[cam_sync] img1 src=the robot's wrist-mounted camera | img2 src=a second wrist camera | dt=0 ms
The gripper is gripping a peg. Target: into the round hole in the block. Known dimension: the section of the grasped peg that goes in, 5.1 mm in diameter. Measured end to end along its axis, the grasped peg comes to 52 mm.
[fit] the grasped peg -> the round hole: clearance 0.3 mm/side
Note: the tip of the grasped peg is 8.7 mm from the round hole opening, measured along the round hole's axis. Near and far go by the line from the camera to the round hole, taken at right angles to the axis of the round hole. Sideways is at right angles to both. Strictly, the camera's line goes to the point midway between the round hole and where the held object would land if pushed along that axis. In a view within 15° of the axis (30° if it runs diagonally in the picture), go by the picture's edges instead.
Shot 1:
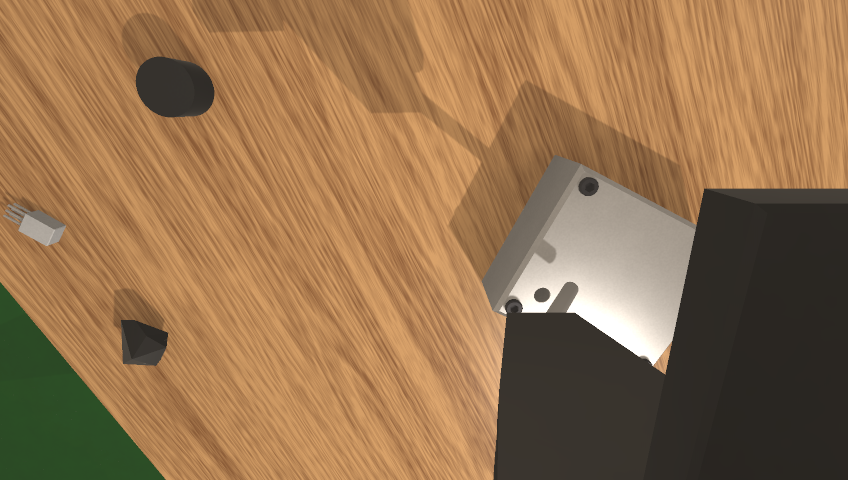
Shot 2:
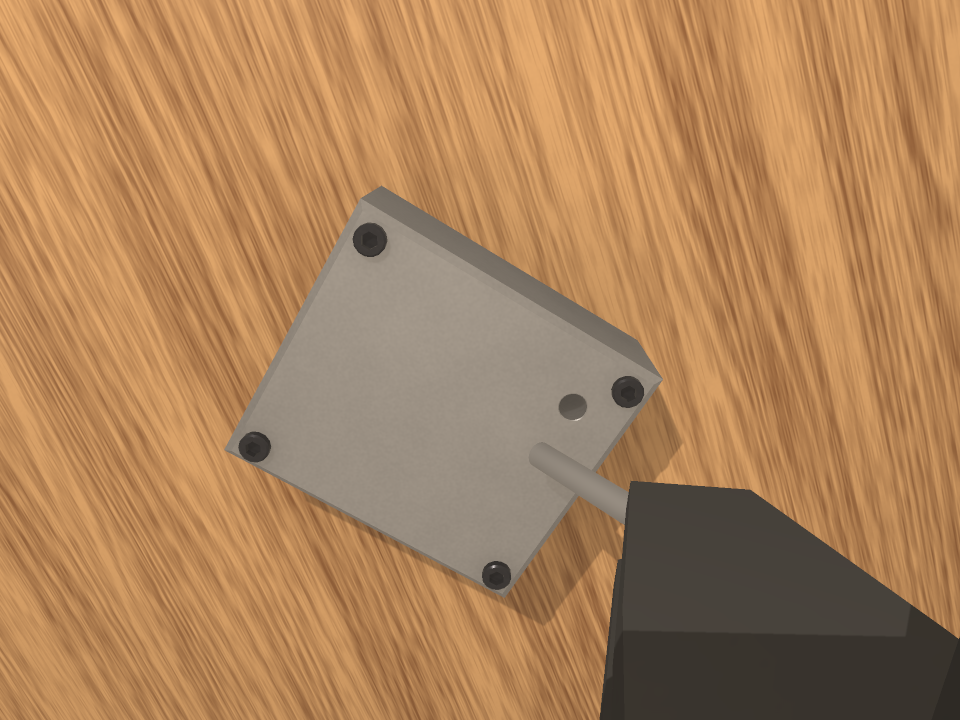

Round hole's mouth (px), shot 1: (542, 295)
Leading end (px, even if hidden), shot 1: (571, 287)
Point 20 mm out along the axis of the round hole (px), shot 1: (559, 321)
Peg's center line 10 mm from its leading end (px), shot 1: (563, 300)
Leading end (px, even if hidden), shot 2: (537, 453)
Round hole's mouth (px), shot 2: (572, 407)
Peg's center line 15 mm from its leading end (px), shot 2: (586, 483)
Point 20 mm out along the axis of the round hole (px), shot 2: (584, 448)
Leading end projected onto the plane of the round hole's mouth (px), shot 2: (535, 435)
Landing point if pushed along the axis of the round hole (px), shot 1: (562, 278)

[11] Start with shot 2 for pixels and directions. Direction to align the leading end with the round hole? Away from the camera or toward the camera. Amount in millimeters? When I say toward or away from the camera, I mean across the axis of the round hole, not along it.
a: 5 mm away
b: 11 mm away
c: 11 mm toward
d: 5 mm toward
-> d

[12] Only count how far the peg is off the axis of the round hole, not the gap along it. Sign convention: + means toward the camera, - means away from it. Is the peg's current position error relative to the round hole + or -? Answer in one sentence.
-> The error is -.

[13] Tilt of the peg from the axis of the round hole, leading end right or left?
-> Left

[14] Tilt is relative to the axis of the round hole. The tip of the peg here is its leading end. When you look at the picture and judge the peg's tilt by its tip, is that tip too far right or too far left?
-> The tip is too far left.

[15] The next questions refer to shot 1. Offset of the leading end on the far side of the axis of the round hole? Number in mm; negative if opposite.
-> -1
